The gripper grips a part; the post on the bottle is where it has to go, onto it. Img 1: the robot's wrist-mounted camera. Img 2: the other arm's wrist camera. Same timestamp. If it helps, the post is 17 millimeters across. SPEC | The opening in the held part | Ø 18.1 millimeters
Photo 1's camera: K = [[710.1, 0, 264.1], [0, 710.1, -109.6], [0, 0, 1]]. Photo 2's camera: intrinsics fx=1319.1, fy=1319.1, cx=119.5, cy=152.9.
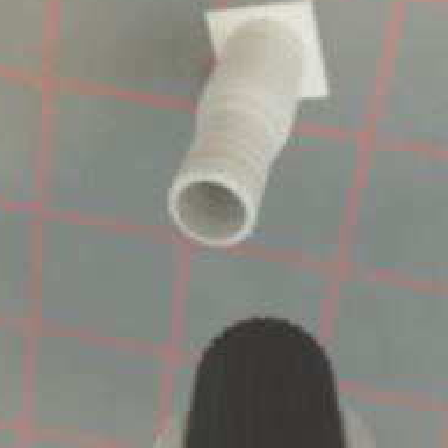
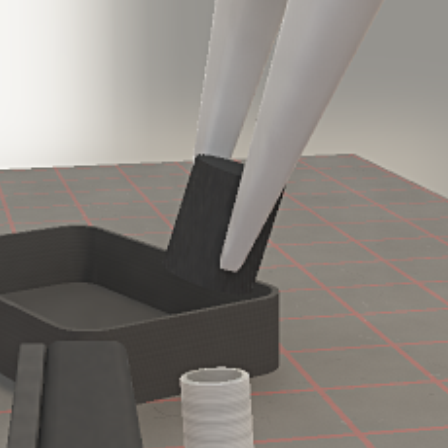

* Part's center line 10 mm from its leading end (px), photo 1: (264,436)

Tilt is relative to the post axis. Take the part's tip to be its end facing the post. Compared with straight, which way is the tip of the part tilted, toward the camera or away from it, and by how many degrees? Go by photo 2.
Away from the camera, 4°

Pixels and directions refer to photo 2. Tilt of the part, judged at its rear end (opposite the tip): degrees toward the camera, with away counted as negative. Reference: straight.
4°
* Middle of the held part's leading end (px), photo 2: (206,277)
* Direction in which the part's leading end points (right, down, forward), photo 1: [0.00, 0.00, 1.00]
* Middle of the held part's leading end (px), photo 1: (264,386)
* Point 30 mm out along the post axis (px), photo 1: (159,355)
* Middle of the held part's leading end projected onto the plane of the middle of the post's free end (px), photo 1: (291,248)

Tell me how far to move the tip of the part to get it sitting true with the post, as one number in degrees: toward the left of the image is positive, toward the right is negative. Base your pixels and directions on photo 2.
-21°

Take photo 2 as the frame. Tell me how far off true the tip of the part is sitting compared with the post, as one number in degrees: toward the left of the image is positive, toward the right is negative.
21°
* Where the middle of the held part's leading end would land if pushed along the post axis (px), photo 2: (214,393)
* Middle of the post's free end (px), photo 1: (211,210)
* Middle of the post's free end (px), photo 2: (214,375)

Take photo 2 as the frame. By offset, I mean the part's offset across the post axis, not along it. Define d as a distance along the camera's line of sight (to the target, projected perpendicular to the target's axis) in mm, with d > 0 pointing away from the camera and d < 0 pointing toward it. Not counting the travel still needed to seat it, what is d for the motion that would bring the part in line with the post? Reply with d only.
16.7
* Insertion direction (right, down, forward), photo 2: [0.07, 1.00, 0.07]
